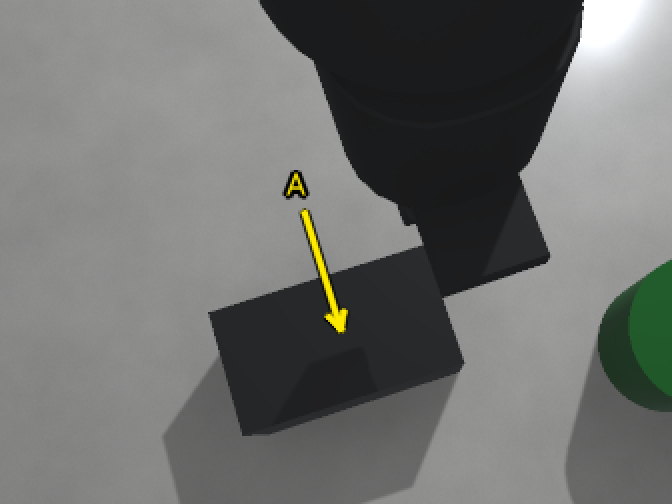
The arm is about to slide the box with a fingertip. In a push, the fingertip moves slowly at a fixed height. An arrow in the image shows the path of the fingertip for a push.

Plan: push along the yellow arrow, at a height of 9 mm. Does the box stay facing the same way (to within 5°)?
Yes.
